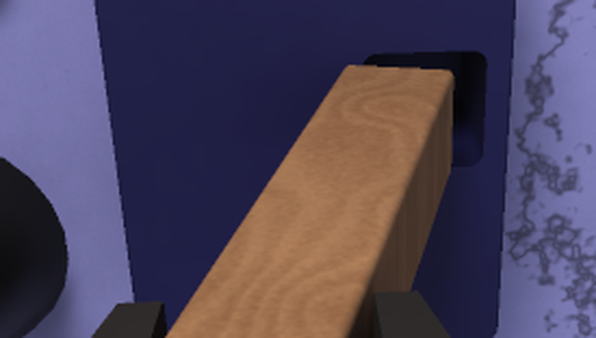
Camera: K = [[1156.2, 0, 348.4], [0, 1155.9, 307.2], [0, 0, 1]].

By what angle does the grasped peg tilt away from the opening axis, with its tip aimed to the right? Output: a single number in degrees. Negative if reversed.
+14
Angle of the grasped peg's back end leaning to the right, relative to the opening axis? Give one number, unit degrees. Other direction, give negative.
-14
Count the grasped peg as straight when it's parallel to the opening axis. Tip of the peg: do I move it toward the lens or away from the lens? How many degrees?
Toward the lens, 5°
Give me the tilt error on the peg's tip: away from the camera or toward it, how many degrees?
Away from the camera, 5°
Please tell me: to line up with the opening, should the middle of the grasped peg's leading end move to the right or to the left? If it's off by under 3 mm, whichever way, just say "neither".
Right
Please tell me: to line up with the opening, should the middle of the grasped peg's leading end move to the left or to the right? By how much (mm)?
6 mm right
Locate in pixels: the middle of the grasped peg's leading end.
[397, 120]
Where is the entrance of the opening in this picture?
[424, 111]
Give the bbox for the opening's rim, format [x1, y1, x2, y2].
[361, 49, 487, 170]
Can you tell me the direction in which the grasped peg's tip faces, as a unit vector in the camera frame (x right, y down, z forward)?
[0.21, -0.49, 0.85]
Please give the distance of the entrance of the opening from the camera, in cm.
24.0 cm
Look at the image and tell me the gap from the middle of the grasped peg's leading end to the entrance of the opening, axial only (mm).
4
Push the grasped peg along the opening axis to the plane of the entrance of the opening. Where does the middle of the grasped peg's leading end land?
[396, 113]
